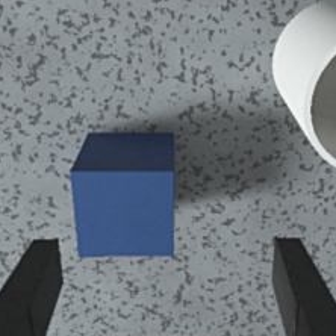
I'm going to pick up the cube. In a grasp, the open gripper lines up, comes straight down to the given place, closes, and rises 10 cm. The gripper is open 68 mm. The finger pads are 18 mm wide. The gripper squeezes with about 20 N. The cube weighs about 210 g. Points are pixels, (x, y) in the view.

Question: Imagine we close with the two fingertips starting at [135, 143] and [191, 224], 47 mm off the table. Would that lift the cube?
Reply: No.
